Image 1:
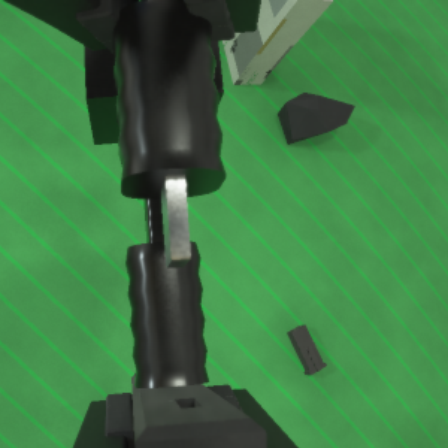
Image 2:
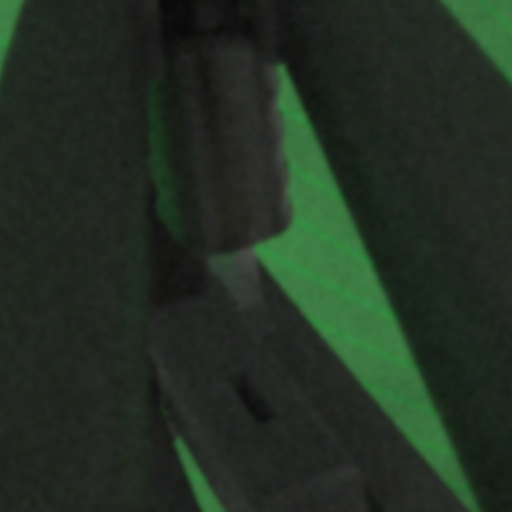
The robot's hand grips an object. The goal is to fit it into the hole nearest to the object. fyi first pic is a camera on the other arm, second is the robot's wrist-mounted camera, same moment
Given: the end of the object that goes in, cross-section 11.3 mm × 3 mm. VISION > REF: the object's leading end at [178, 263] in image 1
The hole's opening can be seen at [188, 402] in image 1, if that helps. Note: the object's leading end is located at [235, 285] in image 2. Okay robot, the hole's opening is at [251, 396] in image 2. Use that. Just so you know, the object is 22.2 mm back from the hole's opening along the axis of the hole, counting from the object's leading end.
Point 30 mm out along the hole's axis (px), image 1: [174, 215]
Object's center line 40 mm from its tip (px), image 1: [161, 40]
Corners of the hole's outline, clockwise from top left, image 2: [226, 378], [246, 370], [278, 416], [257, 424]
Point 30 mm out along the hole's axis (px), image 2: [229, 242]
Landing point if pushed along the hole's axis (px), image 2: [251, 396]
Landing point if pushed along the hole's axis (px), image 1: [188, 402]
